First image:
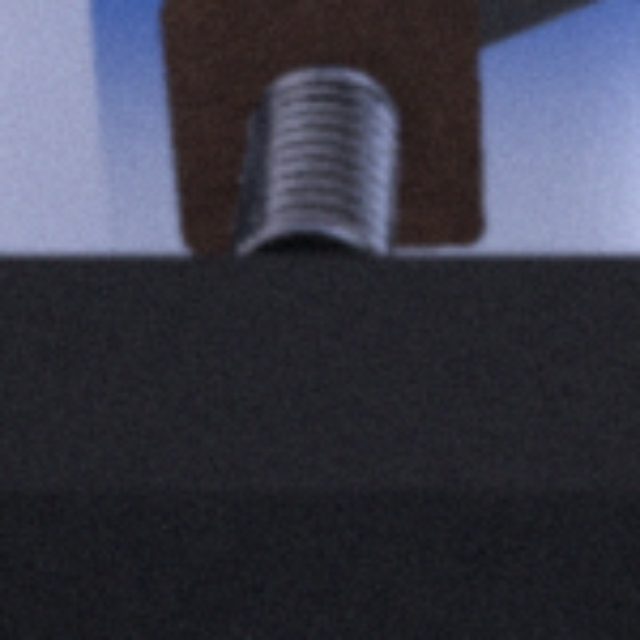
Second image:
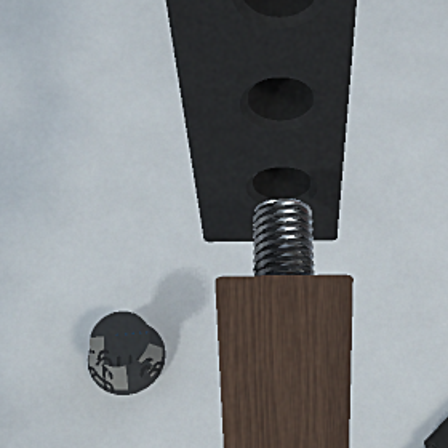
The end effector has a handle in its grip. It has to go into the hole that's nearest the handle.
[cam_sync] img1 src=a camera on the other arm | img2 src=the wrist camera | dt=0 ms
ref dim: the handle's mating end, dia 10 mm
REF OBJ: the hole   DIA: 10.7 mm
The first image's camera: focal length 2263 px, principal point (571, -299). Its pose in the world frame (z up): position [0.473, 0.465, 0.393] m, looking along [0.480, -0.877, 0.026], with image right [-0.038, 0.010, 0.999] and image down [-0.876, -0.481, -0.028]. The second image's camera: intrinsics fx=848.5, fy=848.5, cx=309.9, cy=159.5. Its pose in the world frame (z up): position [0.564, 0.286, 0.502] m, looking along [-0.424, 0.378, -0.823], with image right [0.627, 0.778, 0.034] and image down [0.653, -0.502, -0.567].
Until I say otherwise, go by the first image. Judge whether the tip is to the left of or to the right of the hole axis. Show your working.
Tip at (307, 292), hole at (167, 405)
Gap along the axis ≈ 9.4 mm
Pushed straight in, it lands at (289, 402)
Its miss has a component of 118.6 px to the right
Scale that way ≈ 18.3 px/mm
Offset = 118.6 / 18.3 = 6.5 mm
Final answer: Right
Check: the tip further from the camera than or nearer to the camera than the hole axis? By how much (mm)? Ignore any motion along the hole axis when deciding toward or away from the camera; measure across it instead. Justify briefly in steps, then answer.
The first image: tip at (307, 292), hole at (167, 405)
The second image: tip at (282, 211), hole at (281, 188)
Let g be the gap along the axis, d the offset away from the first image's camera, and s the offset to the right in the first image
s ≈ 6.5 mm
In the first image it looks 7.7 mm out along the axis: 0.67 g - 0.74 d + 0.03 s = 7.7
In the second image it looks 4.0 mm out along the axis: 0.82 g + 0.13 d - 0.55 s = 4.0
Solving: g = 9.5 mm, d = -1.6 mm
Final answer: Nearer, 1.6 mm
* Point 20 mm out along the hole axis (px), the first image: (219, 187)
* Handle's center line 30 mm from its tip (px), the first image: (338, 18)
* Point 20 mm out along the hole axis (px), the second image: (282, 287)
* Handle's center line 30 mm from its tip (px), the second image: (285, 386)
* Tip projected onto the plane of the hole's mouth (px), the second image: (282, 166)
